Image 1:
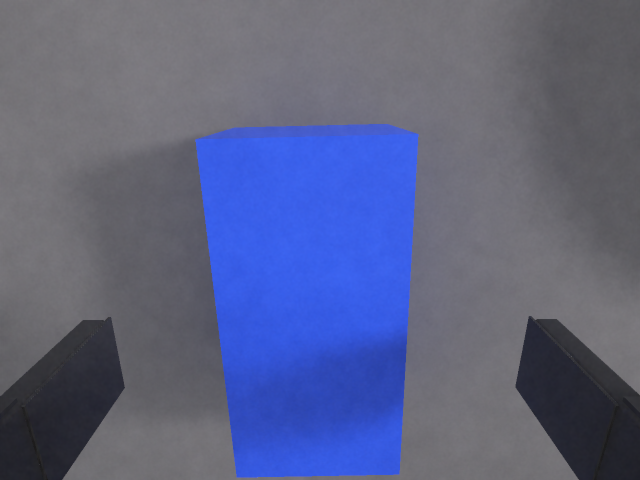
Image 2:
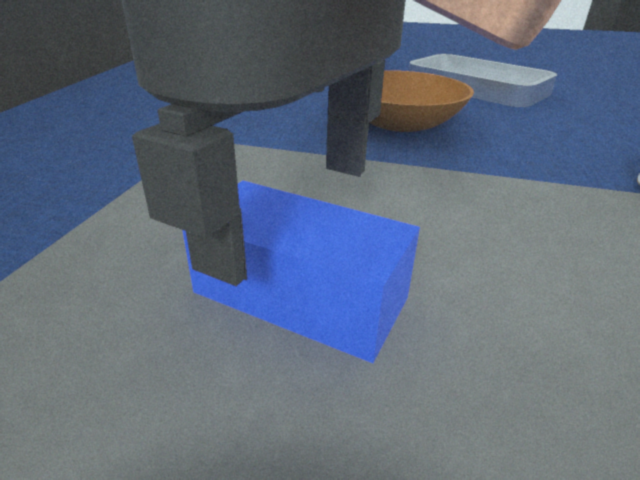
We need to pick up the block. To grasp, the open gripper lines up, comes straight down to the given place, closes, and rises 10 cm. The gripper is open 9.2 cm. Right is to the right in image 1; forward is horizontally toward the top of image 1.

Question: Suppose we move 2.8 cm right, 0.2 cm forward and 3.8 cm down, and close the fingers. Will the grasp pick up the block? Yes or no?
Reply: No
